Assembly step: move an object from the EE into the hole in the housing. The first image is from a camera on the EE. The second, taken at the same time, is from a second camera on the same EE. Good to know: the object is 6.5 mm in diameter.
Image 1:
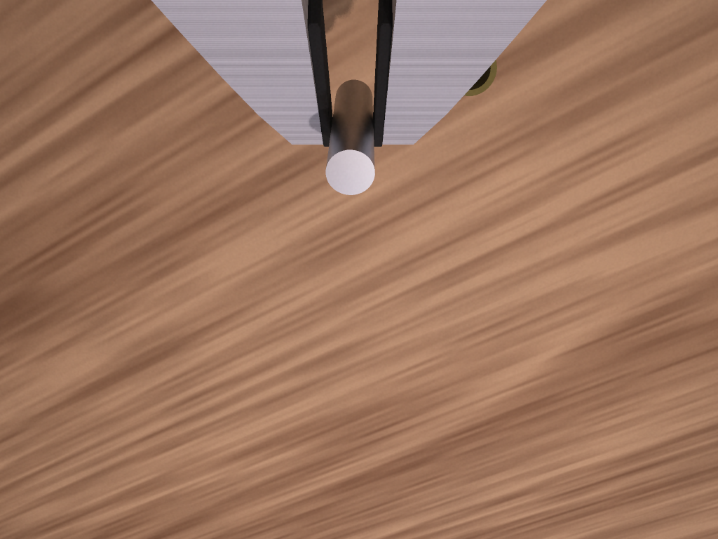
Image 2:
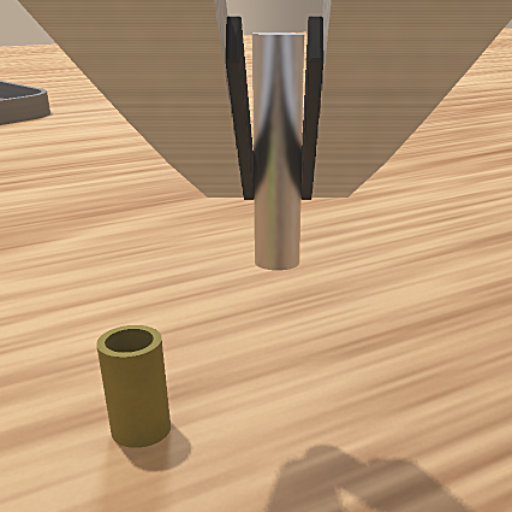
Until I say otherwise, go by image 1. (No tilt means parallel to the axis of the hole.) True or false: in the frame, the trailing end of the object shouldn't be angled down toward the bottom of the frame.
True
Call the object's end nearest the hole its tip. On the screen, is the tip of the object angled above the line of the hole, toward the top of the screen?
Yes
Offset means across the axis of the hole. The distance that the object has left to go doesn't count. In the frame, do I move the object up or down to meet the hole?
up
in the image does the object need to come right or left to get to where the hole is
right
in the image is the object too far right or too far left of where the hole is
too far left
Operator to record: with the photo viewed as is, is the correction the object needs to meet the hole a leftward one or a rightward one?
Rightward
